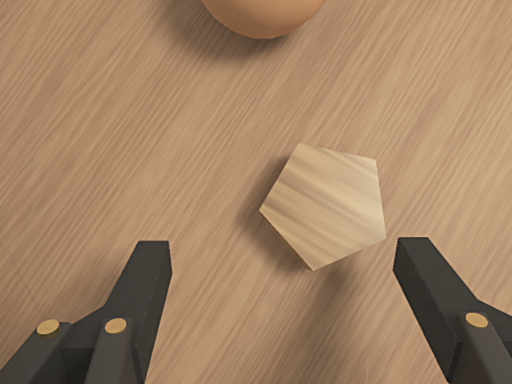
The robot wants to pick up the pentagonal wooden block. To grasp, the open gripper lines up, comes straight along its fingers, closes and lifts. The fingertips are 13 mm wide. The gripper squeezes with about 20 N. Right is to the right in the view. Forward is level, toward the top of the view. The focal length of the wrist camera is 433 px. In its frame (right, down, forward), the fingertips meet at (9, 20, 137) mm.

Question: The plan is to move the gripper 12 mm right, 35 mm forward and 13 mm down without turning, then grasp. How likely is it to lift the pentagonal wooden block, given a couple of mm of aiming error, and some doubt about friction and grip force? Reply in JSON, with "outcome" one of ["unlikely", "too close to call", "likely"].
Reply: {"outcome": "too close to call"}
